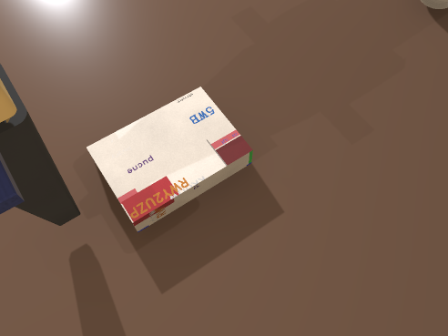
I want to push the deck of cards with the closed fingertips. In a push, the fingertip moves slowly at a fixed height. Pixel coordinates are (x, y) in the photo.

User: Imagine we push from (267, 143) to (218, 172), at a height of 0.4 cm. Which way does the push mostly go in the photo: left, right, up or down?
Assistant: left

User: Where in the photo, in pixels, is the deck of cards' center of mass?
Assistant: (171, 155)

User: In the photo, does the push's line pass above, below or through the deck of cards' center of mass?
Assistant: Below it

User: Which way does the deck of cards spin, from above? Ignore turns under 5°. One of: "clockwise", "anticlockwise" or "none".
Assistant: clockwise
